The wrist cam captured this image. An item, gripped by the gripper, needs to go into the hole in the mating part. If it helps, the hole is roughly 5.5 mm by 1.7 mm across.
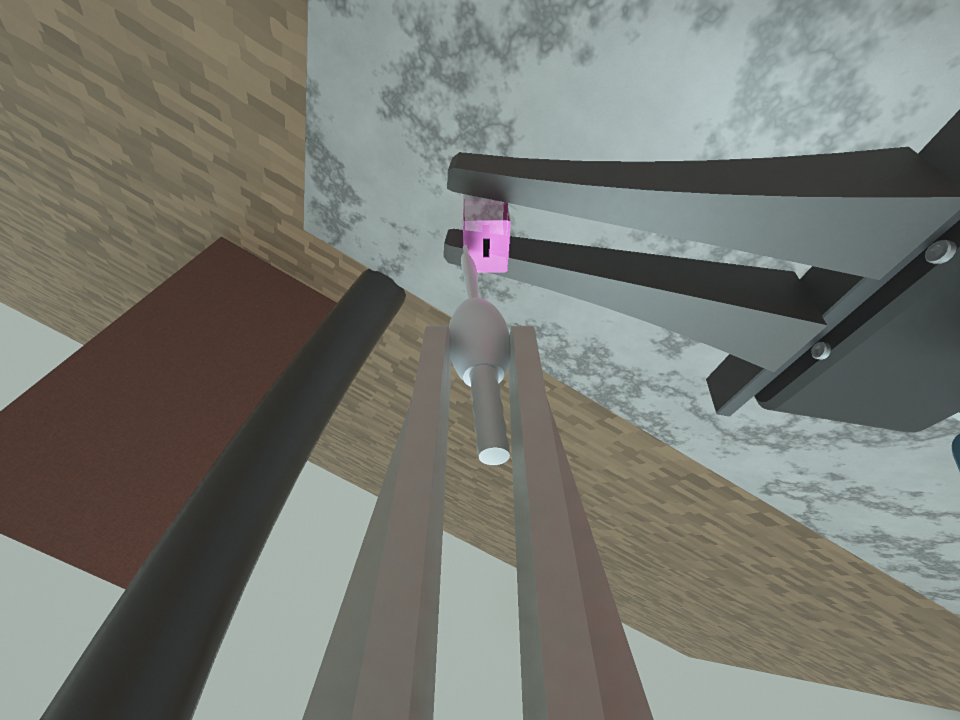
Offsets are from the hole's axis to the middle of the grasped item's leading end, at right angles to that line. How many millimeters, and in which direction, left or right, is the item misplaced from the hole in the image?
4.7 mm, left
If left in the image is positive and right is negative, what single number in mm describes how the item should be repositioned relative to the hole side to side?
-4.7 mm
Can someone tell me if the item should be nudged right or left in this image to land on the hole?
It should be nudged right.
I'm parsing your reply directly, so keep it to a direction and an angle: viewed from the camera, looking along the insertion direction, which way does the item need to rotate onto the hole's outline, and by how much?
clockwise 14.4°
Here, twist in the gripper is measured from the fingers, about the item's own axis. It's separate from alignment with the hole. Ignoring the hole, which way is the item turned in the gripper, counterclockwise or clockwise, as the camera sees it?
It's turned counterclockwise in the gripper.
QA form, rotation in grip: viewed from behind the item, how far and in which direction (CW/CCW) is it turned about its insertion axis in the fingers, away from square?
14.3° CCW
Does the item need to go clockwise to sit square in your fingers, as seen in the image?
Yes
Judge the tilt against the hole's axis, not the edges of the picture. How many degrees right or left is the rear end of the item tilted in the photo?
4.7° right.
